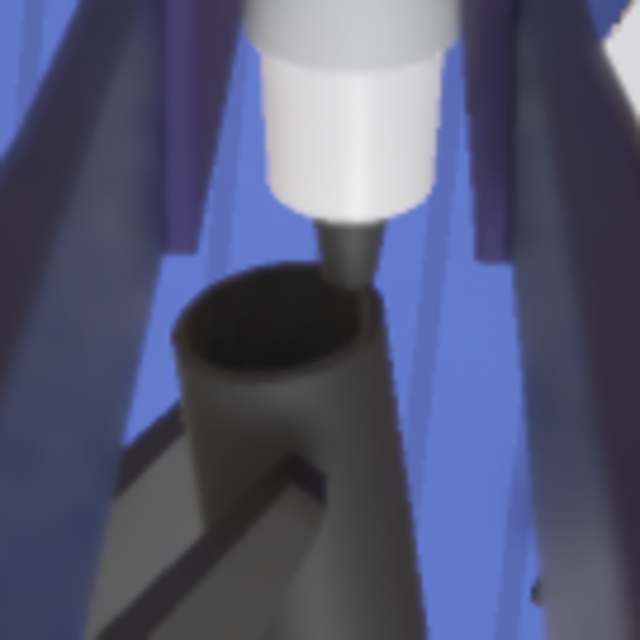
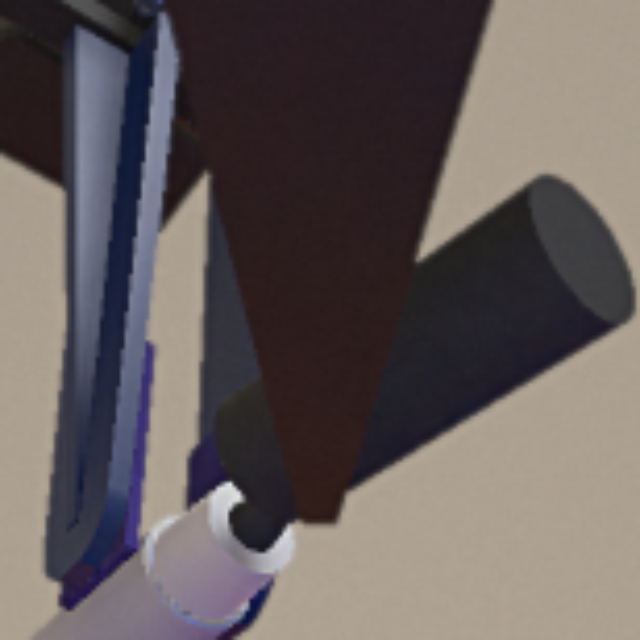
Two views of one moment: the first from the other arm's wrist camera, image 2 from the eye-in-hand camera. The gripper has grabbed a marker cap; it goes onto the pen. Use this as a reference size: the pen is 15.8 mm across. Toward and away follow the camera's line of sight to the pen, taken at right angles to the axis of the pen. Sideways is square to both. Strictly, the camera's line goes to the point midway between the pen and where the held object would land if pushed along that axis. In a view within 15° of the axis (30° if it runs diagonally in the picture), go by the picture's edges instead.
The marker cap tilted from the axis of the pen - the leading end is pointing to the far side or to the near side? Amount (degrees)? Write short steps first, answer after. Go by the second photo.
Leading end at (267, 458)
50 mm back along its center line: (573, 256)
If it were straight, that would be at (531, 227)
The difference has a component of 18.3 px to the far side
At about 4.46 px/mm, that's 18.3 / 4.46 = 4.1 mm
Its tail end leans asin(4.1 / 50) = 5° that way, so its leading end points to the near side
Final answer: 5° to the near side
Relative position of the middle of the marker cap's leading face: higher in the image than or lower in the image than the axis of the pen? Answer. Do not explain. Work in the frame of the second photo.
Higher
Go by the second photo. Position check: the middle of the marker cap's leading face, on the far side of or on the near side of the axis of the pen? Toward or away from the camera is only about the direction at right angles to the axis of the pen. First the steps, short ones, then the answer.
The second photo: leading end at (267, 458), pen at (289, 496)
The first photo: leading end at (277, 316), pen at (349, 273)
Let g be the gap along the axis, d the offset away from the second photo's camera, and s the offset downward in the second photo
s ≈ -5.7 mm
In the second photo it looks 0.8 mm out along the axis: 0.75 g + 0.66 d + 0.01 s = 0.8
In the first photo it looks -6.2 mm across the axis (right is positive): 0.57 d + 0.82 s = -6.2
Solving: g = 3.5 mm, d = -2.7 mm
Final answer: Near side
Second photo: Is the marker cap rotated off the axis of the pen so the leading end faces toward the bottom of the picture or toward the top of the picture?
Up
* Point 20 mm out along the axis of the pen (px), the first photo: (348, 481)
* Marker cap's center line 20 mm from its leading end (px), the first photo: (307, 524)
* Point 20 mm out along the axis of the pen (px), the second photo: (382, 419)
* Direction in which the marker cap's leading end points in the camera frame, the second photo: [-0.69, 0.38, 0.61]
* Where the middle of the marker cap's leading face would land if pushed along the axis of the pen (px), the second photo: (251, 472)
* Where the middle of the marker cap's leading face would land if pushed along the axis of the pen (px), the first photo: (277, 278)
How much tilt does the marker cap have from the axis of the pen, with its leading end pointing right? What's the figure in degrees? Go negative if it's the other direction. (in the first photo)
-8
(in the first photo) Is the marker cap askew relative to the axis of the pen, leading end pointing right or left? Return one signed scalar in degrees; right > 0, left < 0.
-8
